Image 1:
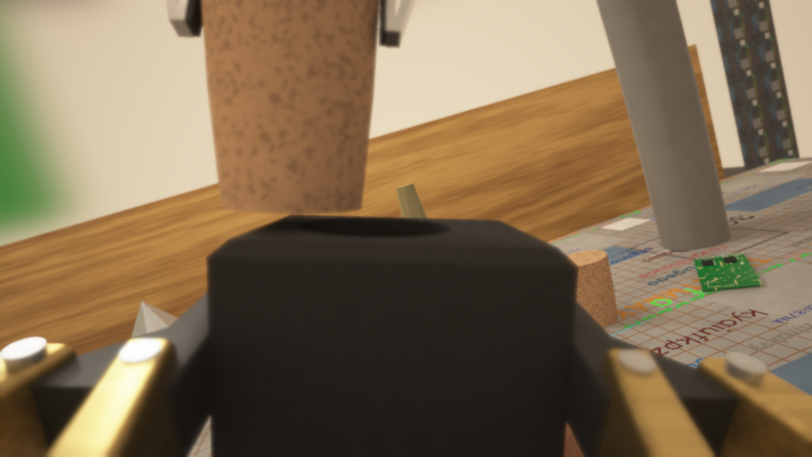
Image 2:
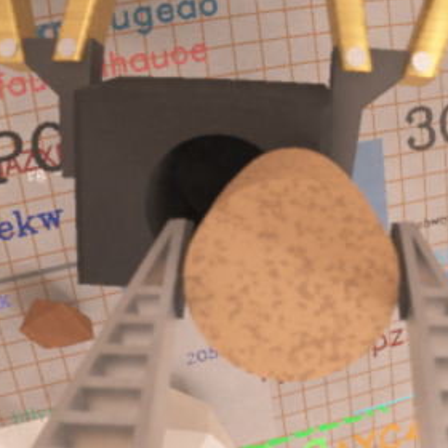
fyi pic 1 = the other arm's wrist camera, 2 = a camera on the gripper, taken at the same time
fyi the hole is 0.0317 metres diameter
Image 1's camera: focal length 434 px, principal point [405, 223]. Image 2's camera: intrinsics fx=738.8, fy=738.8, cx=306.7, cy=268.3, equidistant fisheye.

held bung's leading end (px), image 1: [294, 207]
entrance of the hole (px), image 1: [373, 225]
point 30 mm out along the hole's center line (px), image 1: [377, 74]
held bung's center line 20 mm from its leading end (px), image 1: [294, 105]
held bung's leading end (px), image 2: [292, 212]
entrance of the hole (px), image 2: [217, 206]
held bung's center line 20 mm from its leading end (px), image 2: [292, 239]
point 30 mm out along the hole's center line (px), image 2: [200, 247]
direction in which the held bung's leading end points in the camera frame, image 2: [-0.02, -0.32, 0.95]
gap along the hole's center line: 3.4 mm
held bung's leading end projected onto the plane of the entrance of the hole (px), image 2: [292, 208]
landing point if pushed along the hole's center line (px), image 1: [294, 223]
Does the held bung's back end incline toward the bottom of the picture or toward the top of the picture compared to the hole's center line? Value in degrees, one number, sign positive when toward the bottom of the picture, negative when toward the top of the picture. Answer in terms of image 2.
0
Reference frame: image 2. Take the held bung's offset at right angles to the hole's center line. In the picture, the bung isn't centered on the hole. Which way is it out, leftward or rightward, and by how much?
Rightward, 16.2 mm
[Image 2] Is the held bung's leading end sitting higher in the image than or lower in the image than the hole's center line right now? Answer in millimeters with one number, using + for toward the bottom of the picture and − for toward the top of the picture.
0.5
